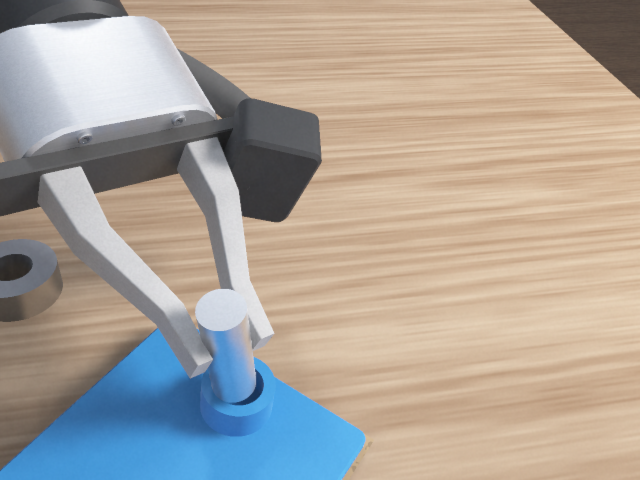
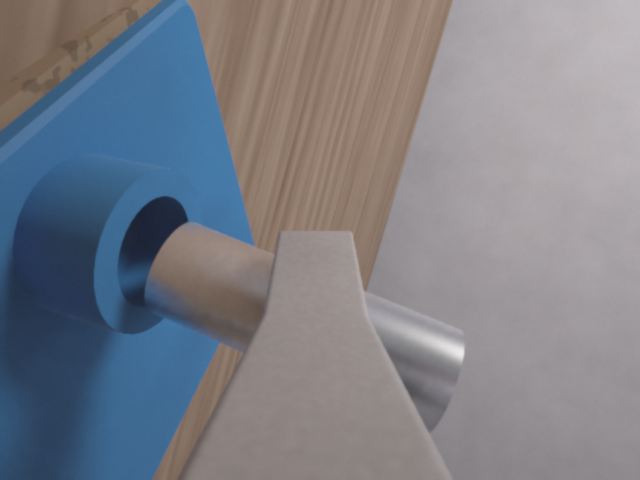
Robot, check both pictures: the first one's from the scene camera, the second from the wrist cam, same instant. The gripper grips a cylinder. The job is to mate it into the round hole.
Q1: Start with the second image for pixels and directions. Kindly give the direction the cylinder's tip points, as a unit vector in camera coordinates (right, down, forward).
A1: [-0.92, -0.36, 0.13]
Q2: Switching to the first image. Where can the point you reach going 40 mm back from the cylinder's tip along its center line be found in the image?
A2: (222, 317)
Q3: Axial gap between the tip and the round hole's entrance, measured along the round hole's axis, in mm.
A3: 2.8 mm
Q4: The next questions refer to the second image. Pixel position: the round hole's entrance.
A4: (157, 251)
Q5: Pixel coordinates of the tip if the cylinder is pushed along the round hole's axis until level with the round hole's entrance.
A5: (160, 263)
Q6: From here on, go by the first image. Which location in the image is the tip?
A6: (234, 382)
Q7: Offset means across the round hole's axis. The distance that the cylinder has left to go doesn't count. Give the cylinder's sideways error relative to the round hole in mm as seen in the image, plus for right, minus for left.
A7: -1.7 mm
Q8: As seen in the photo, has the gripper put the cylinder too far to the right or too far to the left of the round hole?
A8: It has put it too far to the left.
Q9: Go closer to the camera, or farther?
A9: Farther.
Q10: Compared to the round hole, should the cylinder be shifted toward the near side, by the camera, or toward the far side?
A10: Toward the far side, 1.5 mm.
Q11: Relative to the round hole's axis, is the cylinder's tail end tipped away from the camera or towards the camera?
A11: towards
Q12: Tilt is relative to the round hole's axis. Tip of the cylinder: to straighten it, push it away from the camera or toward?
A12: Toward
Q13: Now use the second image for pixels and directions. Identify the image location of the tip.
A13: (175, 267)
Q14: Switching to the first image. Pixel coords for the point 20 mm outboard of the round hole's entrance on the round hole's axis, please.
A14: (242, 349)
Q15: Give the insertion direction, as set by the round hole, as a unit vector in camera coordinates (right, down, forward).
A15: [-0.15, 0.72, 0.68]
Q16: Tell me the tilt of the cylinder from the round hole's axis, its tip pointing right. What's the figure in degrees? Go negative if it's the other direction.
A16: 8
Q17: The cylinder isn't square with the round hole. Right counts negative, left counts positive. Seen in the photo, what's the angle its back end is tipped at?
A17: 8°
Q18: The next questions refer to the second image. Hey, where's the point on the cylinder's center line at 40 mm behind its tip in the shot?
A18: (415, 368)
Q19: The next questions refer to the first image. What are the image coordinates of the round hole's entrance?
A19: (238, 383)
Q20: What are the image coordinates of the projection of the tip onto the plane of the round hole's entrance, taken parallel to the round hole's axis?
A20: (233, 387)
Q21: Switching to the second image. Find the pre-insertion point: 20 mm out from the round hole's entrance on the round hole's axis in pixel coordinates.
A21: (275, 282)
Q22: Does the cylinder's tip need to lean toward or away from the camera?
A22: It needs to lean away from the camera.
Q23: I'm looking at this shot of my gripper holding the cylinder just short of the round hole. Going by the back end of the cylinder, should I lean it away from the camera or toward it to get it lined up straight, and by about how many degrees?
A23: Toward the camera, 6°
